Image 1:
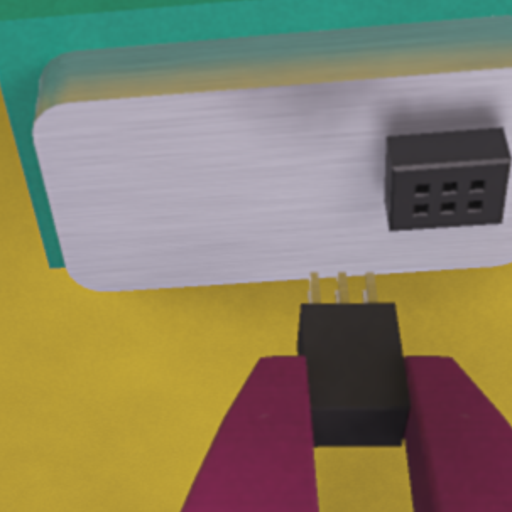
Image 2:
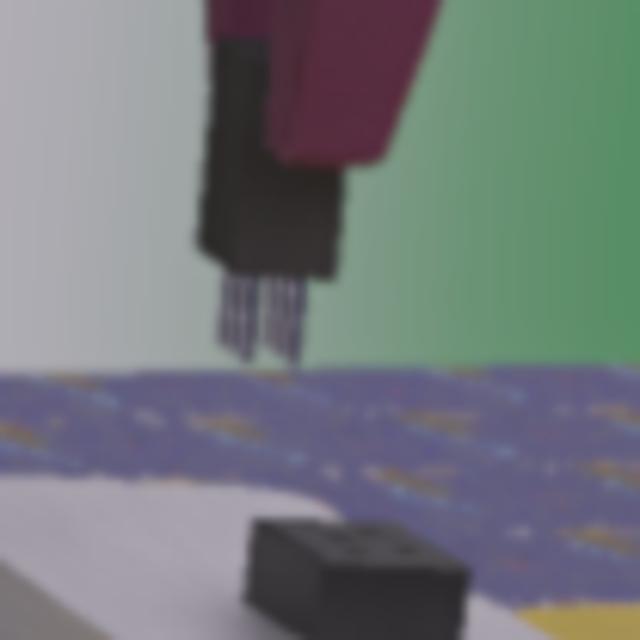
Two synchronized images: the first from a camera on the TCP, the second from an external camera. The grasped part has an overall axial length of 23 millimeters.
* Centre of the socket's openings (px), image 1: (448,198)
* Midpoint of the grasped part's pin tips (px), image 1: (340,284)
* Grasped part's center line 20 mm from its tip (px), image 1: (354,410)
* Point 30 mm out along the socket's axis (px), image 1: (486,377)
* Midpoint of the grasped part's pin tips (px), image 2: (257,354)
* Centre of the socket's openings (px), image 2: (360,538)
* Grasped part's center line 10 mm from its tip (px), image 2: (269,219)
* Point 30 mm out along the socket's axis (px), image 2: (407,122)
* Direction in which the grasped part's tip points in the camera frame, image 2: [-0.09, 0.98, 0.16]
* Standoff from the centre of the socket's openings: 10.5 mm
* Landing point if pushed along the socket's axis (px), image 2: (241,495)
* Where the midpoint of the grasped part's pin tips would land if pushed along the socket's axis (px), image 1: (334,227)
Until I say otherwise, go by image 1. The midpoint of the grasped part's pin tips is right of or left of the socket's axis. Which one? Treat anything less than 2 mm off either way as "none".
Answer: Left
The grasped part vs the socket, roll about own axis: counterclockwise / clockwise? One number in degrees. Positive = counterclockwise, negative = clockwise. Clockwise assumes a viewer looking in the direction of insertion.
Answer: -5
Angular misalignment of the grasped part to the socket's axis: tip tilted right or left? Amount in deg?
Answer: 0°
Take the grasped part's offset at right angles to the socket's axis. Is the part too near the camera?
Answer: No
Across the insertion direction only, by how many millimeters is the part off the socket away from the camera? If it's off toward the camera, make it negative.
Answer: +1.6 mm
